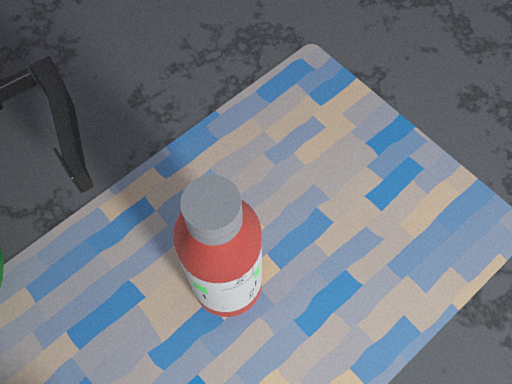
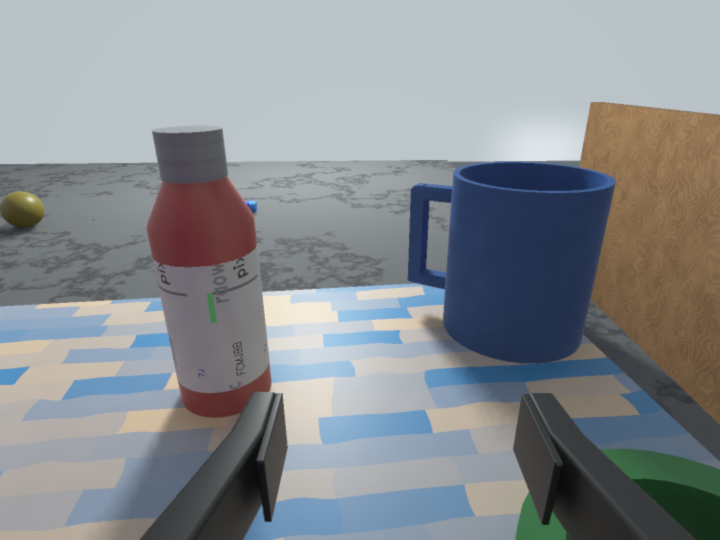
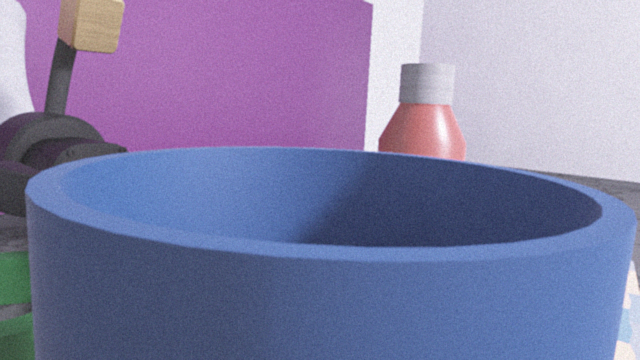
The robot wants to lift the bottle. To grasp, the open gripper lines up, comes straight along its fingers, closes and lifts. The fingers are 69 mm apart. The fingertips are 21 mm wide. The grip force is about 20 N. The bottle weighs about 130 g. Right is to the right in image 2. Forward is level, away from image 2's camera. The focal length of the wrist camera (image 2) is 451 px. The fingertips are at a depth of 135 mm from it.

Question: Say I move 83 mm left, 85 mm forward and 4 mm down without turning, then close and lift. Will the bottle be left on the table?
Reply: No.

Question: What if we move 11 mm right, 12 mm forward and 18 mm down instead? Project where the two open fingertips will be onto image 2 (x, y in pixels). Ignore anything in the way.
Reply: (328, 435) and (532, 437)

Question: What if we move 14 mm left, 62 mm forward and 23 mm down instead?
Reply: (279, 364) and (433, 364)

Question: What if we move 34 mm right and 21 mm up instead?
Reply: (401, 360) and (649, 361)
